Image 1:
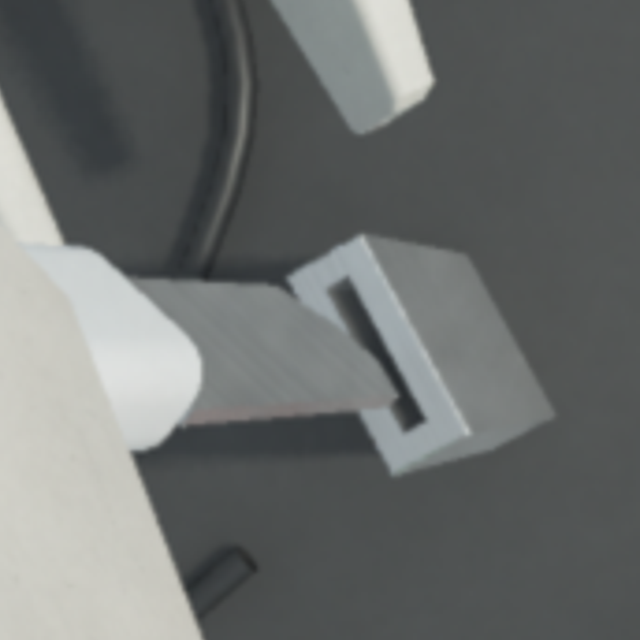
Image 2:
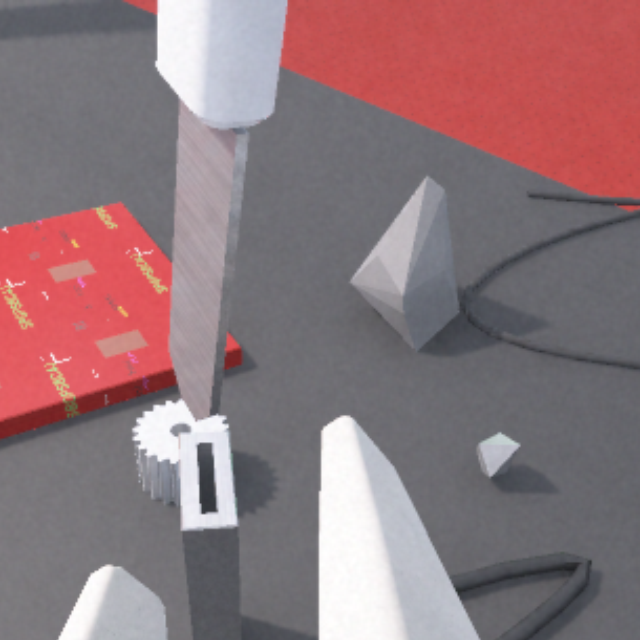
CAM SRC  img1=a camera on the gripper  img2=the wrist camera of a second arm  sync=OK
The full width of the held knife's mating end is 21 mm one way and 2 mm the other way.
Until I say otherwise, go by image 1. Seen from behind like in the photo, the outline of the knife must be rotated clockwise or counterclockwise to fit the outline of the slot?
clockwise
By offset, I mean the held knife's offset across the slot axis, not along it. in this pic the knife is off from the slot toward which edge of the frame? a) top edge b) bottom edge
a
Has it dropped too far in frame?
No
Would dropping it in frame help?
Yes
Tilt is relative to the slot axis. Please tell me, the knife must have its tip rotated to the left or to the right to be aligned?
To the left.
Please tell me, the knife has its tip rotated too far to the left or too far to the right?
Too far to the right.
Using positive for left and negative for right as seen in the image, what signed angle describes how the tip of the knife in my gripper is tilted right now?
-7°
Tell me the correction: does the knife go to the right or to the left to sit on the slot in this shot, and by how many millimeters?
To the left, 2.1 millimeters
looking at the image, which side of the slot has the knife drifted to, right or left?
right
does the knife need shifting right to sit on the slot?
no
